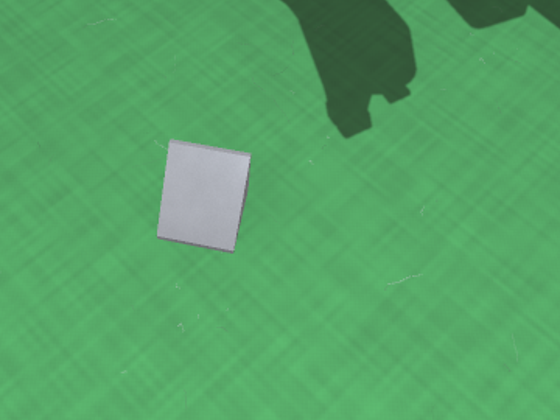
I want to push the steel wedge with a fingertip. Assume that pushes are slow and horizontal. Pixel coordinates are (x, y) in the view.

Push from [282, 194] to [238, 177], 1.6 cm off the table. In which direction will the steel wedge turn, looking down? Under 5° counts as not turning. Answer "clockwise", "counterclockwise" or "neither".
counterclockwise
